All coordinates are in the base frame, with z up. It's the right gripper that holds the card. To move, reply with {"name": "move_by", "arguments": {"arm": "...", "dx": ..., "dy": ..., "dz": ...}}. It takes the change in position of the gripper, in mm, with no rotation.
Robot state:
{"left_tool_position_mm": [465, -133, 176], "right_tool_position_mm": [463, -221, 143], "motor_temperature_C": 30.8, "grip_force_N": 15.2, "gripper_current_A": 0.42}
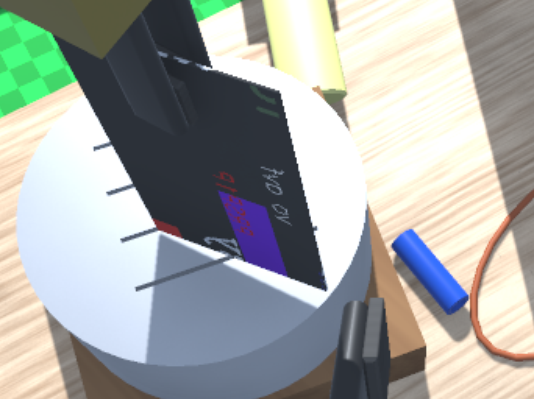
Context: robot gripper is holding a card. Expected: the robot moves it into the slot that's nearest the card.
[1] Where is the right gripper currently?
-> [463, -221, 143]

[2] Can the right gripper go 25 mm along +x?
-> {"name": "move_by", "arguments": {"arm": "right", "dx": 25, "dy": 0, "dz": 0}}

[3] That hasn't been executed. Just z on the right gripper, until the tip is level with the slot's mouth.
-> {"name": "move_by", "arguments": {"arm": "right", "dx": 0, "dy": 0, "dz": -3}}
